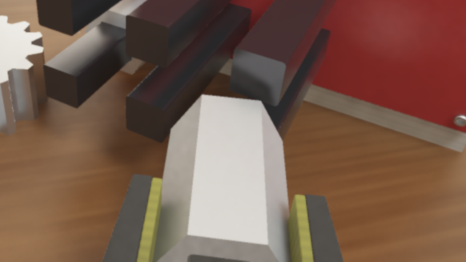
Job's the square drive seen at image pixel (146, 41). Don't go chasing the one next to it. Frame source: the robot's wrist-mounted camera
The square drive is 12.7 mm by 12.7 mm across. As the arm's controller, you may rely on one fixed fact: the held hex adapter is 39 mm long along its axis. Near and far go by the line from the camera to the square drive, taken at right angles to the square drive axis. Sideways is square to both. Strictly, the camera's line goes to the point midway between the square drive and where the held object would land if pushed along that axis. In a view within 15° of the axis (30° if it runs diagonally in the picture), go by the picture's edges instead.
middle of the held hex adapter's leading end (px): (226, 134)
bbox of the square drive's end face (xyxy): [125, 14, 168, 69]
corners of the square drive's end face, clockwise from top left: (125, 14), (168, 27), (166, 69), (125, 55)
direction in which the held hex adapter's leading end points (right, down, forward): [0.12, -0.55, 0.83]
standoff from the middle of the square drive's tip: 5.6 mm
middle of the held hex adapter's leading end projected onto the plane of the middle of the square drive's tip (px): (234, 121)
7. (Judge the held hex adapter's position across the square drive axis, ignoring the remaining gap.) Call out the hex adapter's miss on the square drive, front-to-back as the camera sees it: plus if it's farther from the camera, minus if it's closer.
+0.8 mm
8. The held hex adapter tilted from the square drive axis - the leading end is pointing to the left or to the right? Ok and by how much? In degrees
left, 19°
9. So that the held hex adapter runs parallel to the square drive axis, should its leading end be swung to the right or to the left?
right
